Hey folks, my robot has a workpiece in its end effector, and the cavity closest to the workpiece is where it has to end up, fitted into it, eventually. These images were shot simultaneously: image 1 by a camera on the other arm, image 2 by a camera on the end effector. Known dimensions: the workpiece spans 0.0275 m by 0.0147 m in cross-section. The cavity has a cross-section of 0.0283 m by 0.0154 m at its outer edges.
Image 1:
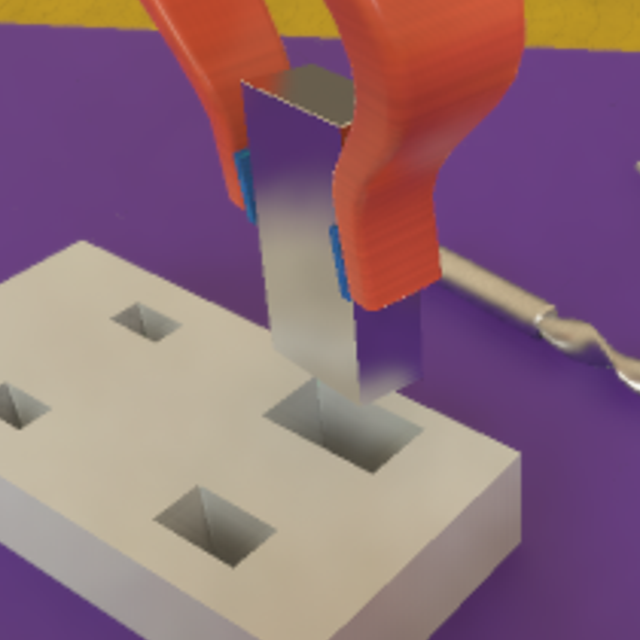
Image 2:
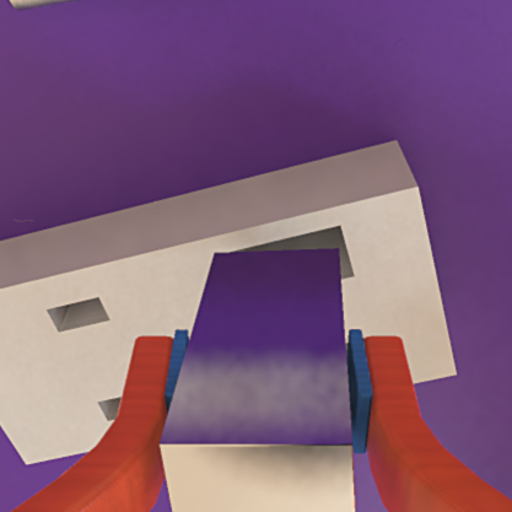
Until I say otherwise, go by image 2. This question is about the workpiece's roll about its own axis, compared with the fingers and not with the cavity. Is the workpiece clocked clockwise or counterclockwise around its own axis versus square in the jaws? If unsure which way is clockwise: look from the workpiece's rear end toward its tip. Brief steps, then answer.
Across its tip, its midline runs from (217, 280) to (340, 276)
Square in the fingers, that would run from (217, 276) to (340, 281)
So it's rolled about 5° counterclockwise
Answer: counterclockwise

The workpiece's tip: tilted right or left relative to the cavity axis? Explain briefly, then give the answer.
Tip at (278, 278)
50 mm back along its center line: (260, 464)
If it were straight, that would be at (288, 484)
The difference has a component of 26.4 px left
At about 6.61 px/mm, that's 26.4 / 6.61 = 4.0 mm
Its rear end leans asin(4.0 / 50) = 5° that way, so its tip points right
Answer: right

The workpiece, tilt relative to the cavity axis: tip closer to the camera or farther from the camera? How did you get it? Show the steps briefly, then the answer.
If it were straight, the workpiece would be seen about 38° from end-on
It's seen about 33° from end-on
Its rear end leans 38 - 33 = 5° closer to the camera, so its tip points farther from the camera
Answer: farther

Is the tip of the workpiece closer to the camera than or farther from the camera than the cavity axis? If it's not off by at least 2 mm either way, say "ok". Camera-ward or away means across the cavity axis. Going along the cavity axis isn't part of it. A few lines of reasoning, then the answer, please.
Image 2: tip at (278, 278), cavity at (290, 264)
Image 1: tip at (347, 363), cavity at (343, 422)
Let g be the gap along the axis, d the offset away from image 2's camera, and s the offset to the right in image 2
s ≈ -3.0 mm
In image 2 it looks 2.8 mm out along the axis: 0.6 g + 0.8 d + 0.01 s = 2.8
In image 1 it looks 11.1 mm out along the axis: 0.75 g - 0.35 d - 0.56 s = 11.1
Solving: g = 10.5 mm, d = -4.4 mm
Answer: closer

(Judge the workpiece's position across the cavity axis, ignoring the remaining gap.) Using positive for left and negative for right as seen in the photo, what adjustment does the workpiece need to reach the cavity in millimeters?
-3.0 mm

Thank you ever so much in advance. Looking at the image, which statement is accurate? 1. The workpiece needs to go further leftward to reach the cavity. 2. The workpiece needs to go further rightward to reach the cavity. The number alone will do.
2

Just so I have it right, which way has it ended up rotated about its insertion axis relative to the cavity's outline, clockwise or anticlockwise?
Clockwise

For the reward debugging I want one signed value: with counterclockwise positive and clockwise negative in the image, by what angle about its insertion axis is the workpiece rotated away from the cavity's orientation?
-11°

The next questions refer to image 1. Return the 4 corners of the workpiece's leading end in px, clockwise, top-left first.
(273, 349), (334, 323), (423, 378), (360, 408)

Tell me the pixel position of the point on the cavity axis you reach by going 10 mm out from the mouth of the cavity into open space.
(338, 382)

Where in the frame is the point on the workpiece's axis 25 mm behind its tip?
(337, 246)

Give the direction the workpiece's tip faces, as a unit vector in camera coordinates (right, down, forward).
[-0.04, 0.83, 0.56]

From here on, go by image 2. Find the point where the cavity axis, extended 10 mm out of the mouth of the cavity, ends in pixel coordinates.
(292, 291)

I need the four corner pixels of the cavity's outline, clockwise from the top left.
(225, 253), (340, 225), (354, 276), (243, 302)

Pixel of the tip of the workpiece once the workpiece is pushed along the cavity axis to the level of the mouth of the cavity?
(277, 250)

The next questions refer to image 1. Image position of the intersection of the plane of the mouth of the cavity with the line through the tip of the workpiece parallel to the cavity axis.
(351, 405)
